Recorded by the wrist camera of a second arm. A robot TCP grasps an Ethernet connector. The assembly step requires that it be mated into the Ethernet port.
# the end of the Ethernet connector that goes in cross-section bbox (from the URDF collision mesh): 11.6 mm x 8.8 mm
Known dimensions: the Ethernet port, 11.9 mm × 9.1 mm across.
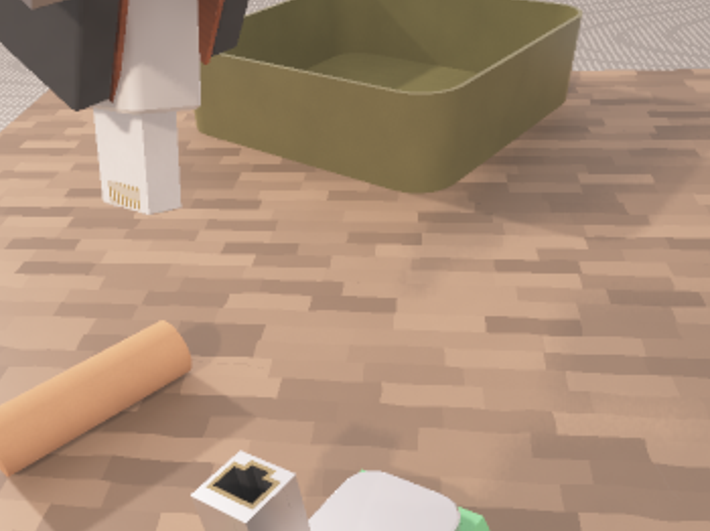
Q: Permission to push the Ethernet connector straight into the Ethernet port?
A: No. Swing the Ethernet connector's back end 14 degrees to the left and 4 degrees toward the viewer, pivoting on its tip. Move the Ethernet connector 1 mm to the right and 4 mm toward the viewer. Then push it straight in.
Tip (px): (142, 205)
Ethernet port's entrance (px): (242, 484)
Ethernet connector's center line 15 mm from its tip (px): (133, 106)
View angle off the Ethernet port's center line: 49 degrees
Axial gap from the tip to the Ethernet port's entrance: 61 mm
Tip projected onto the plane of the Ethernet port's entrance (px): (234, 476)
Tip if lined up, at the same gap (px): (150, 210)
